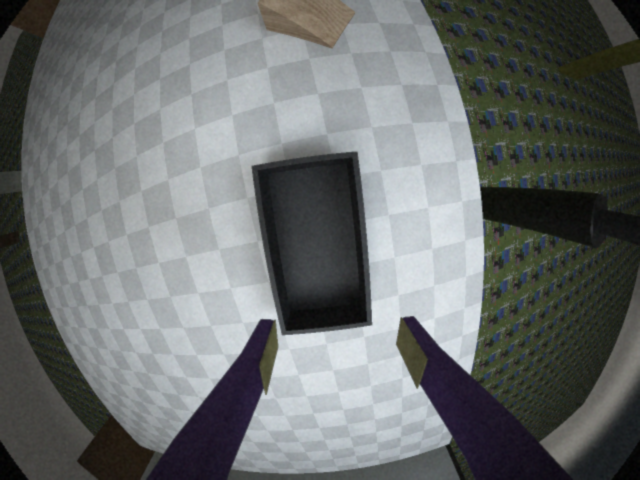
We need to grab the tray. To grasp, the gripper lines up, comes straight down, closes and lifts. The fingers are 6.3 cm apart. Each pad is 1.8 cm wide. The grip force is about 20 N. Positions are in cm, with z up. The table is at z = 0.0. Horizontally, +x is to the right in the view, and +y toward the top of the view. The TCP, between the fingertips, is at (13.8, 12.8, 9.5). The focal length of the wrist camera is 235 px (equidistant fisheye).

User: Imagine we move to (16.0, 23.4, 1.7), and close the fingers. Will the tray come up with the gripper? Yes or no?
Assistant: No

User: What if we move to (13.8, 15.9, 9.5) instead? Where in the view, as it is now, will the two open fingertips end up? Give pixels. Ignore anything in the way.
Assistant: (272, 278) and (405, 277)

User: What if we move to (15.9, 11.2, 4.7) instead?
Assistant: (318, 314) and (402, 311)

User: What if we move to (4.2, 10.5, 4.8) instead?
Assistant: (178, 314) and (247, 321)

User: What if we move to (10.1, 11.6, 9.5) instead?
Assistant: (216, 345) and (328, 352)
